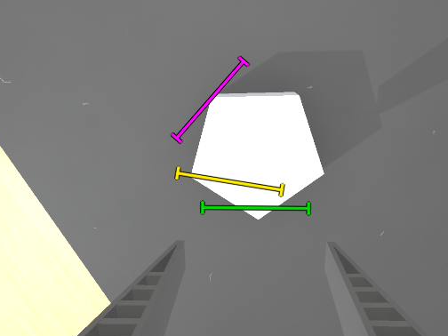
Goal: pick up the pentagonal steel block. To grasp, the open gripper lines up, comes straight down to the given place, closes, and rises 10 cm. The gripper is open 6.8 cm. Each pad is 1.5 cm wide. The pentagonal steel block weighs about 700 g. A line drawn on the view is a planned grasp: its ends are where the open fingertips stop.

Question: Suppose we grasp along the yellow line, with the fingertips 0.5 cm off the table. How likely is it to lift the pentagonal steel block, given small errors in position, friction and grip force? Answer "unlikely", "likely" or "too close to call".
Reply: unlikely
